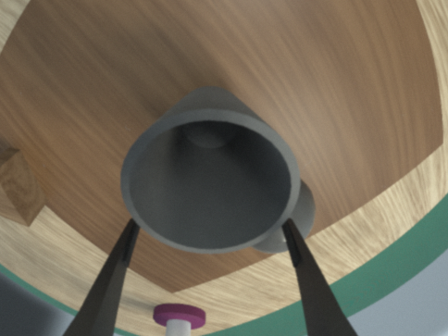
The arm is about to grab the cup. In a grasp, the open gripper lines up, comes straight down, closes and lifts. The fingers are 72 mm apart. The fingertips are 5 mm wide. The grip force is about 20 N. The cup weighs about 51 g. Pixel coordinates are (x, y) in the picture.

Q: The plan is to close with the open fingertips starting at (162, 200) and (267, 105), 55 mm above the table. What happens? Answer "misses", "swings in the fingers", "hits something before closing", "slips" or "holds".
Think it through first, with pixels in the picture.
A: Way in: clear.
The fingers overlap it by 28 mm from their tips.
Width at the pads: 66 mm
Once gripped, the pads press on it about 10° from head-on.
Weight: about 51 g
Center of mass: (210, 145), 1 mm horizontally from the middle of where it's gripped
The pads can hold that.
Answer: holds
